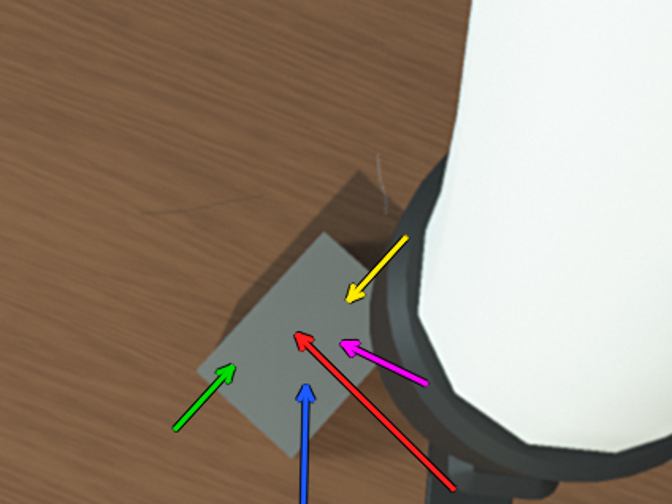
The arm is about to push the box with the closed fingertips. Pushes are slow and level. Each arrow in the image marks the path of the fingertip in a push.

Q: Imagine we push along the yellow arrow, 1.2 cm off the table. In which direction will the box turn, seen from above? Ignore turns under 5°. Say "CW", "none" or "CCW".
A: none
